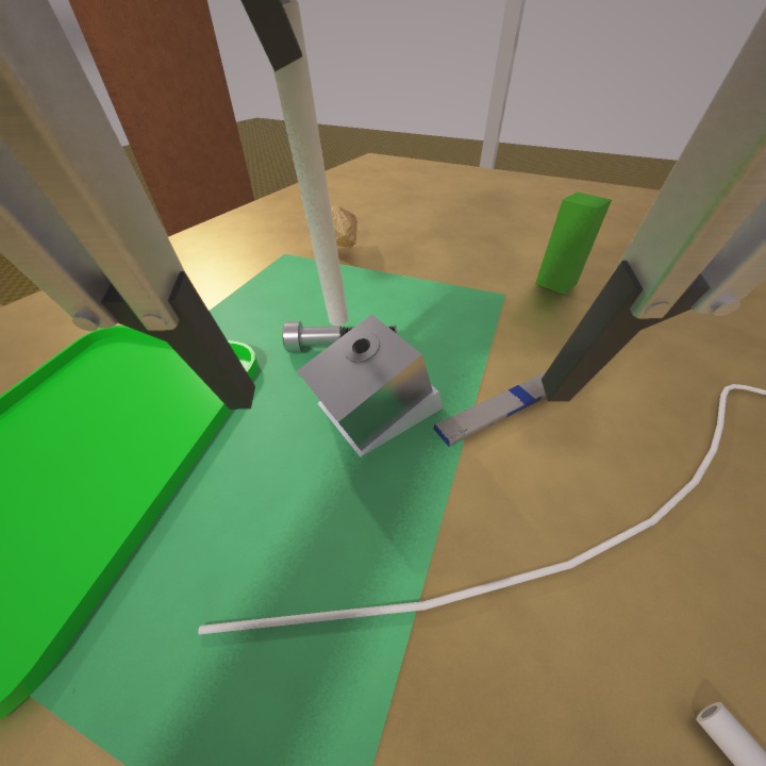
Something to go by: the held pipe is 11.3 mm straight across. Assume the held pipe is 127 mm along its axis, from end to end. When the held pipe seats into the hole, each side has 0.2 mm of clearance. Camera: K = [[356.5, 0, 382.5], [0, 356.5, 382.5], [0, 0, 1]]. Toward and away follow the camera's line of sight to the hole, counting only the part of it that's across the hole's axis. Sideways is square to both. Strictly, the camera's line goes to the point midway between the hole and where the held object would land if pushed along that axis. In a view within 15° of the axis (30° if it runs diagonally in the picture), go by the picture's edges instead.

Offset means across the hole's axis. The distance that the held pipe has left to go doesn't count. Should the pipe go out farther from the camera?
No
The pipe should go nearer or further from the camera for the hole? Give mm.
Nearer, 11 mm.
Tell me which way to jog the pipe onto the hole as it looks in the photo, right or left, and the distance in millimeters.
Right, 5 millimeters
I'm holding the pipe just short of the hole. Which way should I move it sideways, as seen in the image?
Right.
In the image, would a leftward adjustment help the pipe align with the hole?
No
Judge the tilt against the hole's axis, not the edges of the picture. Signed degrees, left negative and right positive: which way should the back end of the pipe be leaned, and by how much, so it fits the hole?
-12.5°
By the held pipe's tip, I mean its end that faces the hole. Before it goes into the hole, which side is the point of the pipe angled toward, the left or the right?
It's angled toward the left.
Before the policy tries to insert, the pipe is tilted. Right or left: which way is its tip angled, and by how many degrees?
Left, 12.5 degrees
